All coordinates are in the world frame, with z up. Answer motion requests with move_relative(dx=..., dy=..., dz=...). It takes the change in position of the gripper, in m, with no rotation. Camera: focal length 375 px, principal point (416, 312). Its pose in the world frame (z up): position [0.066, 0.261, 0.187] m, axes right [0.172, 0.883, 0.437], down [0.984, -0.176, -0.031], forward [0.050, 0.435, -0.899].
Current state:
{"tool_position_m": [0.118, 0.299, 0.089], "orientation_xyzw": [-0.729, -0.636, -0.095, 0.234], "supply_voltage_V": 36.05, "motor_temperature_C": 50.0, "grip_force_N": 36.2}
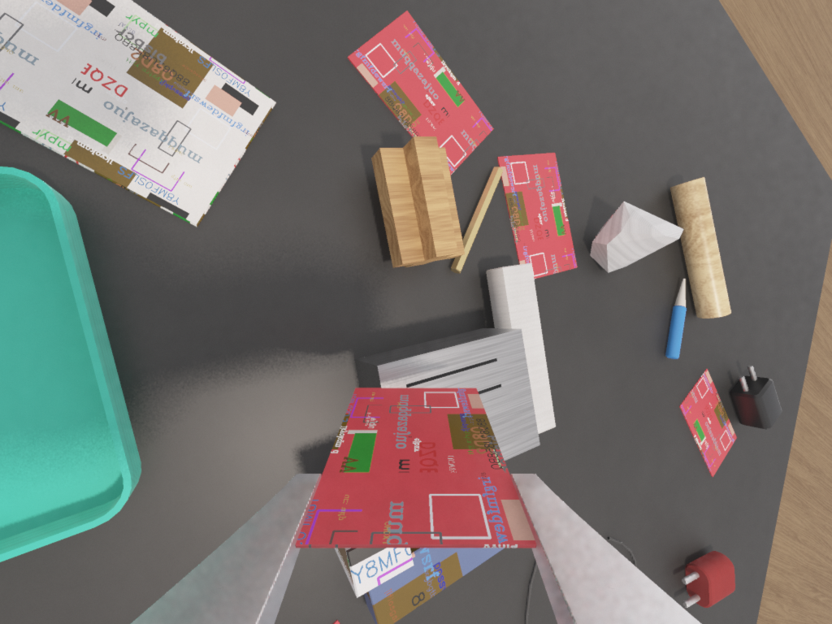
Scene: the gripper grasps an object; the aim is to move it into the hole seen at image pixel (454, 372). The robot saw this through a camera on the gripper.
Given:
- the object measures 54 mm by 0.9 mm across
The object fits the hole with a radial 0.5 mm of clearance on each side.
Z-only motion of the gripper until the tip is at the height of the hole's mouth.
move_relative(dx=0.000, dy=0.000, dz=-0.012)

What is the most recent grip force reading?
36.2 N
